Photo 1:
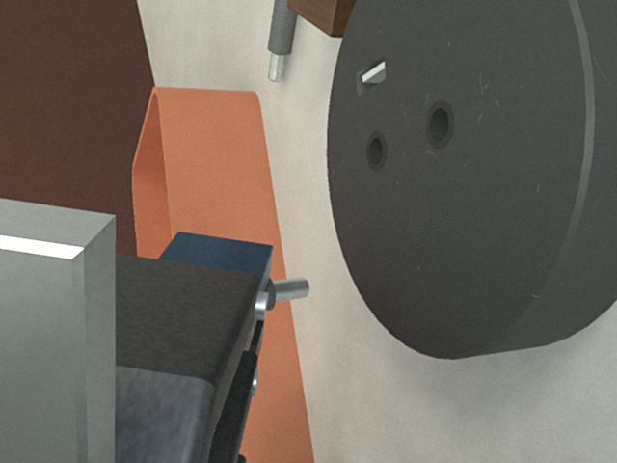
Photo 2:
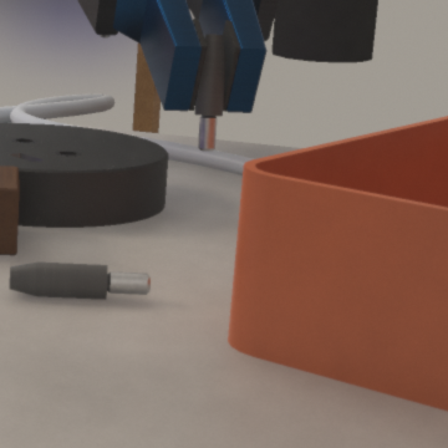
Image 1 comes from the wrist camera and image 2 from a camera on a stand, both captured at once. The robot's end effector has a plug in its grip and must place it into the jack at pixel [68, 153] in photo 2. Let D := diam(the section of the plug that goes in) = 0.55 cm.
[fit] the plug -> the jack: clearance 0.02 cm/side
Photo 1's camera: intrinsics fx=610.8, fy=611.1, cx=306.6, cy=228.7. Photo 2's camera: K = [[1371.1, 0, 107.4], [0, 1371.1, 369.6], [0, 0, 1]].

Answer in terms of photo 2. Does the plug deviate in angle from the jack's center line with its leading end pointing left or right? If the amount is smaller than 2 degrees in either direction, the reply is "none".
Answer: none
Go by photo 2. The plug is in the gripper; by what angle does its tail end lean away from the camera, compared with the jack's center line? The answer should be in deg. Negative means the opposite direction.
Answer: 6
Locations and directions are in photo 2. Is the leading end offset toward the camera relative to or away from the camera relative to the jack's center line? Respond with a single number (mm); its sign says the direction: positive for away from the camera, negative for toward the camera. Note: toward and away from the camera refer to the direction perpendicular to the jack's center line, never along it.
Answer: -6.0
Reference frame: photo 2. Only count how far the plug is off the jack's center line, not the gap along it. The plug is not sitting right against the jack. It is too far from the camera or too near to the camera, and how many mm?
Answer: Too near to the camera, by 6.0 mm.
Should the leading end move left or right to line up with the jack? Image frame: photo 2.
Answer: Left
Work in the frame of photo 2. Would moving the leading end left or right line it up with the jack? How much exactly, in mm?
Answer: Left, 43.7 mm
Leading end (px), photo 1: (306, 286)
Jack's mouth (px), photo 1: (376, 151)
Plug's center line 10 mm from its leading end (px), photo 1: (271, 292)
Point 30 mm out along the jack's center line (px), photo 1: (242, 150)
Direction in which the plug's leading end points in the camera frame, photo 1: [0.88, -0.09, 0.47]
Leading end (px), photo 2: (206, 150)
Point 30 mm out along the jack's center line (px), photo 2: (72, 57)
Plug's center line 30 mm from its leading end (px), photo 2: (212, 52)
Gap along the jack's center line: 4.7 mm
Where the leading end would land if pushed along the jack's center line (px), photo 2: (205, 165)
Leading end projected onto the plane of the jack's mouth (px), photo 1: (322, 285)
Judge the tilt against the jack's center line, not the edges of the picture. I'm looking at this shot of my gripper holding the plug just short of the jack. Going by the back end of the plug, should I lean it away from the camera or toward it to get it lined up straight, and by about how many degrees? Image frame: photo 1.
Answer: Away from the camera, 6°
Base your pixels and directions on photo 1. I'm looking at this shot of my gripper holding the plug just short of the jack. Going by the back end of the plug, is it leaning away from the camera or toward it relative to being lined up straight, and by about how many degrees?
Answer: Toward the camera, 6°
